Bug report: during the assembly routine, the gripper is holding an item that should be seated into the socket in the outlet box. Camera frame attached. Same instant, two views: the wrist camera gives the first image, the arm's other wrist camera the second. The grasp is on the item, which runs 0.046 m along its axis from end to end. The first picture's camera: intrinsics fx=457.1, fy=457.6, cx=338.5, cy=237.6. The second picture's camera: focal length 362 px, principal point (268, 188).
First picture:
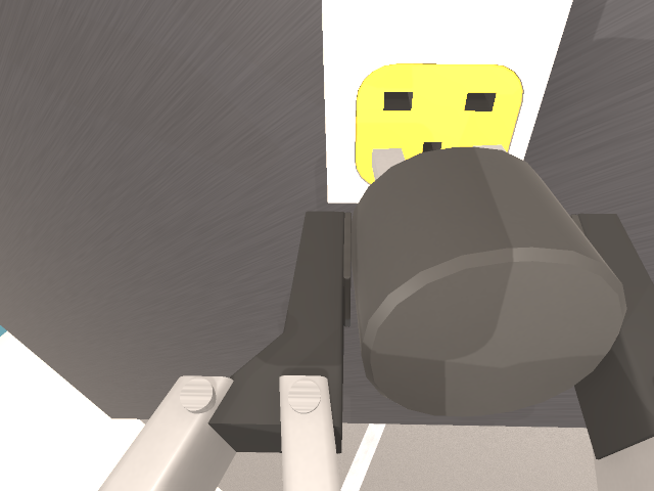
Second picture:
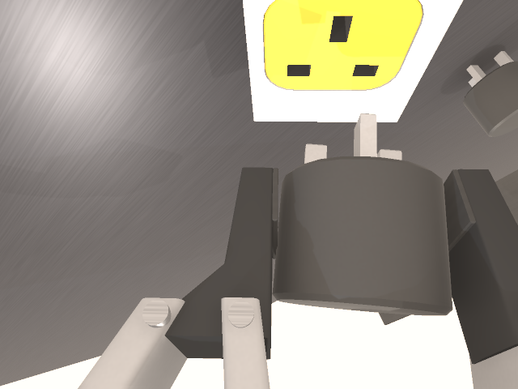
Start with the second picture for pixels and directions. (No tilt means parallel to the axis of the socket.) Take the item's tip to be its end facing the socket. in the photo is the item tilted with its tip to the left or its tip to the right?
right
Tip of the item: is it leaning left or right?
Right.
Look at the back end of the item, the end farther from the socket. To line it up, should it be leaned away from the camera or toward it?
Toward it
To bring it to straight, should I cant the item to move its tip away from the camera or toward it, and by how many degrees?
Tip away from the camera, 3°
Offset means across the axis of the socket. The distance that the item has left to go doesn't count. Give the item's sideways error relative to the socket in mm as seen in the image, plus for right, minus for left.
+4.3 mm
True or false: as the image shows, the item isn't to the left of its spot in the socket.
True
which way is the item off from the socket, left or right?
right
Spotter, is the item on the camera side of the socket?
No
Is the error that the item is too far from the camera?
Yes
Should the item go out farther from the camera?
No
